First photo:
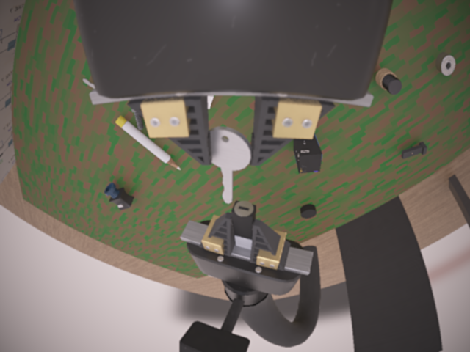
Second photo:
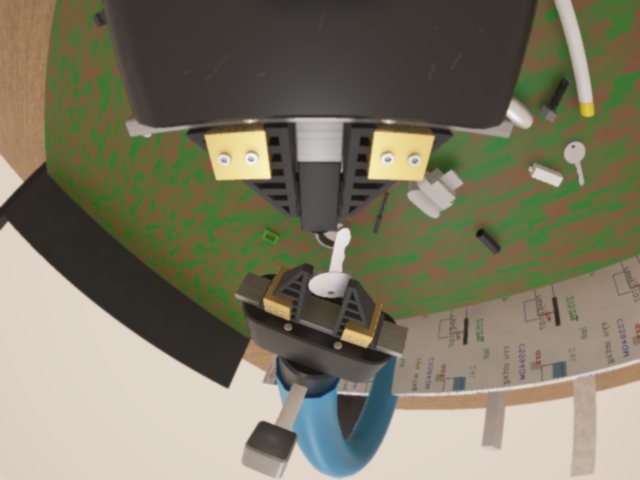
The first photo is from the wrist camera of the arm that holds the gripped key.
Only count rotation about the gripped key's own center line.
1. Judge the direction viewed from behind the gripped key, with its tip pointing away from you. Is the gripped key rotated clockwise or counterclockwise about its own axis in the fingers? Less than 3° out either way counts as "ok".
clockwise
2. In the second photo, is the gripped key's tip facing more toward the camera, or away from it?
toward
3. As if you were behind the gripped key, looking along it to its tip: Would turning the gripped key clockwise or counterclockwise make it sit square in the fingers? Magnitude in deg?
counterclockwise, 20°
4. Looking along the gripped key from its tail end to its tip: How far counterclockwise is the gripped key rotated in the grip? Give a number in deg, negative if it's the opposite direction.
-20
